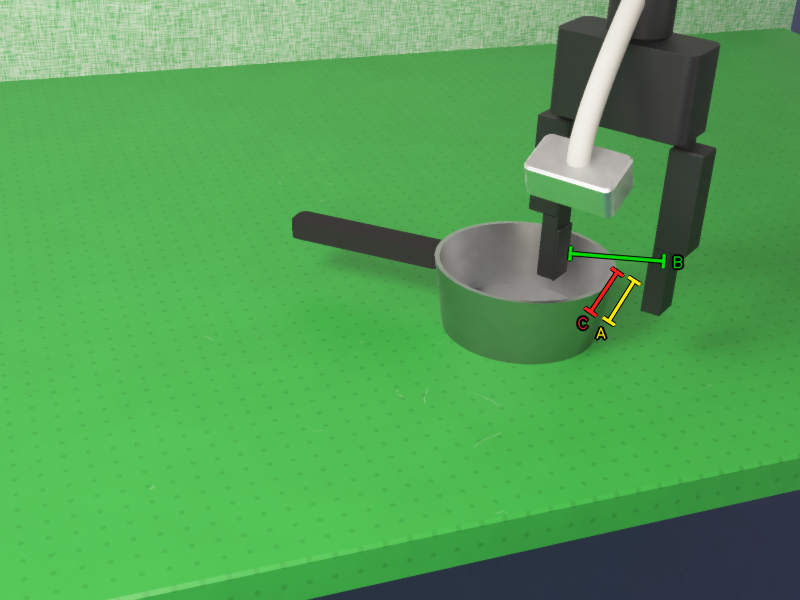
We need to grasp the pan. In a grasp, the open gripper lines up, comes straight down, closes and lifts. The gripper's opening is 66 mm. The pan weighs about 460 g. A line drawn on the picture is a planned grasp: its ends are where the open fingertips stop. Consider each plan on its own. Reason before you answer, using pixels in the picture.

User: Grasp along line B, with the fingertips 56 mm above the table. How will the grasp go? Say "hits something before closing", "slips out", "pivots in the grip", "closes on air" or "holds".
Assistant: Open fingertips: (570, 253) and (663, 261)
Way in: clear.
Between the pads: nothing. They close 3 mm short of it.
Answer: closes on air

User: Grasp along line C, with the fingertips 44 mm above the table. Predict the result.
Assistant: Open fingertips: (590, 311) and (617, 272)
Way in: a finger hits the pan at (580, 299).
Answer: A finger hits the pan on the way in.
